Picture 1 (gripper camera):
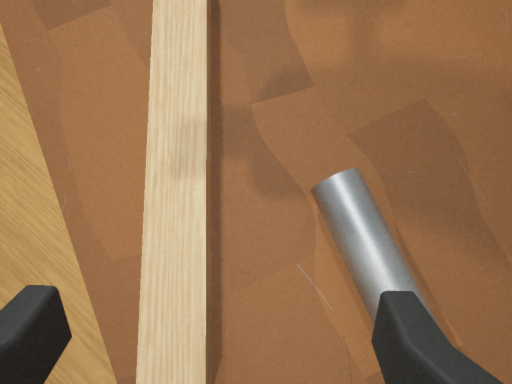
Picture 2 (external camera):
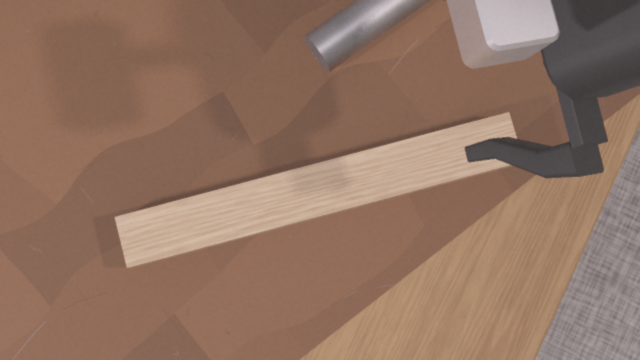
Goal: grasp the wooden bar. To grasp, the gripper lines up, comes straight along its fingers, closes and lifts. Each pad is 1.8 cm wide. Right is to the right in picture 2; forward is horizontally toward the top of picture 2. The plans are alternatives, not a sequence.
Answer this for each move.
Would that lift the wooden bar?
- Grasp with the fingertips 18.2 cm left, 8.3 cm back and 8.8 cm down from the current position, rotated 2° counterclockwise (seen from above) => Yes
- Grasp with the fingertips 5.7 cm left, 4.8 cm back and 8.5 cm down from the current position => Yes
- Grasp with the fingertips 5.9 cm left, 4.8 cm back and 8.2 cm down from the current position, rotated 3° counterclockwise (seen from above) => No
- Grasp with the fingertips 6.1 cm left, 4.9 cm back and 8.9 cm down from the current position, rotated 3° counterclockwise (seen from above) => Yes
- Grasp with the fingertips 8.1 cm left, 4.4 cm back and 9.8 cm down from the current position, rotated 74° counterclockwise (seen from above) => No
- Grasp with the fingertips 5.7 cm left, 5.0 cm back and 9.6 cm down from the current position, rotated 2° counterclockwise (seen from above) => Yes
